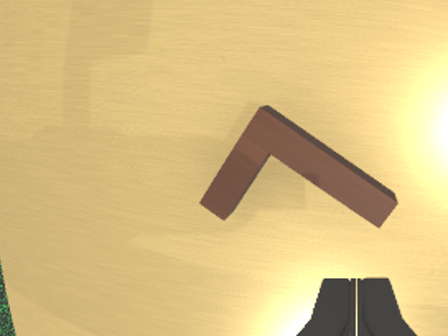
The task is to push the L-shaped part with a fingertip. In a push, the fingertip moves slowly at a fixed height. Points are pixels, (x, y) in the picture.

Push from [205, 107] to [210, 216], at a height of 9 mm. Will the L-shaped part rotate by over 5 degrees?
Yes
